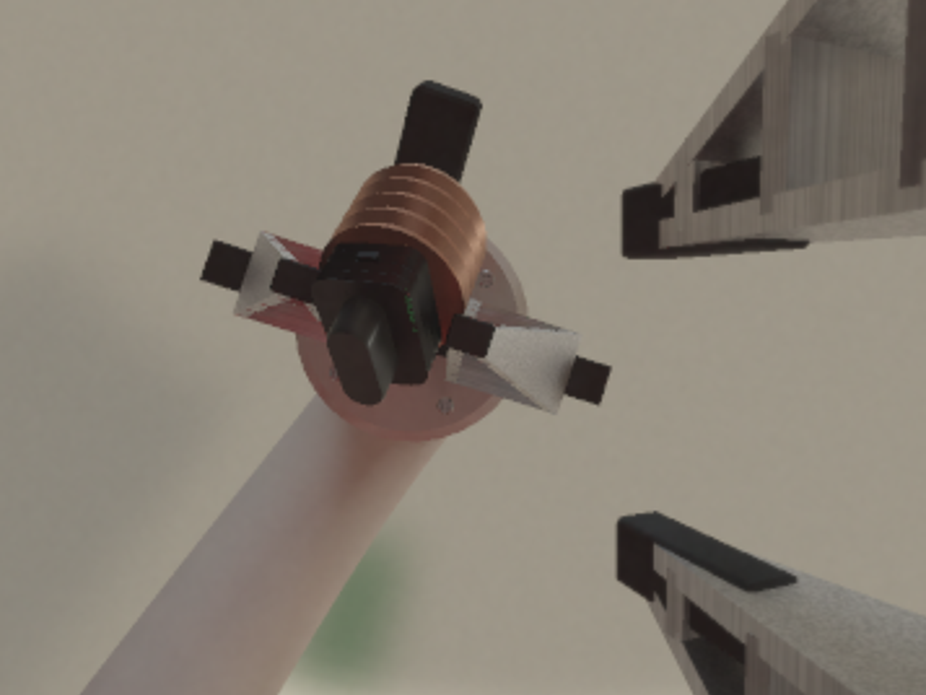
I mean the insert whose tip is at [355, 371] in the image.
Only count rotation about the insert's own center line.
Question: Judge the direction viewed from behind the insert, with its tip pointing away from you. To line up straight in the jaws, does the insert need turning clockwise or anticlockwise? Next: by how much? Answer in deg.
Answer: Anticlockwise, 19°
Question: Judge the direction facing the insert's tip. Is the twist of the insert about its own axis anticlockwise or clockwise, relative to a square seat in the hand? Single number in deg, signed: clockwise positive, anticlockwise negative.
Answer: -19
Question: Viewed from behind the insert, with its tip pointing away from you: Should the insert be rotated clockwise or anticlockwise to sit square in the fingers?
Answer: Anticlockwise
